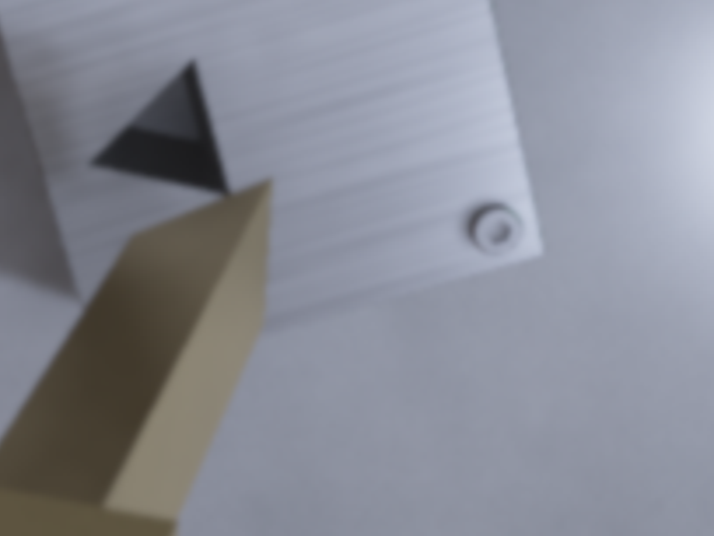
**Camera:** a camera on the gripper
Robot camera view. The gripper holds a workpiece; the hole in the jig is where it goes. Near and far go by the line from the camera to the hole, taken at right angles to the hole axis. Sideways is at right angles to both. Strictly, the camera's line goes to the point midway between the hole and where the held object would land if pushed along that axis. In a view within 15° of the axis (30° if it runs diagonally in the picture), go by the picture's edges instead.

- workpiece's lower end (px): (222, 245)
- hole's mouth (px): (171, 140)
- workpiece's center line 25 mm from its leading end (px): (167, 349)
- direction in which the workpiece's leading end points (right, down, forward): [0.35, -0.40, 0.85]
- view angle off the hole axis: 16.3°
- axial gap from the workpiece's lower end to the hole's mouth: 27.5 mm
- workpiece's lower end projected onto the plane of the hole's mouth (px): (187, 176)

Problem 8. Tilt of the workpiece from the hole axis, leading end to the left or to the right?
right

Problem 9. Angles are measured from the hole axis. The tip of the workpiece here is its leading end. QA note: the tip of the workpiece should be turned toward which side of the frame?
Left

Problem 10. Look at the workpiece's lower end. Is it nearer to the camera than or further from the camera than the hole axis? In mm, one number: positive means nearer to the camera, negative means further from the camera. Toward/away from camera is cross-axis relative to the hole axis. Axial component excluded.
-5.0

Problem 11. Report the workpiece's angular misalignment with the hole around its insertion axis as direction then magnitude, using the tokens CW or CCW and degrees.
CW 17.1
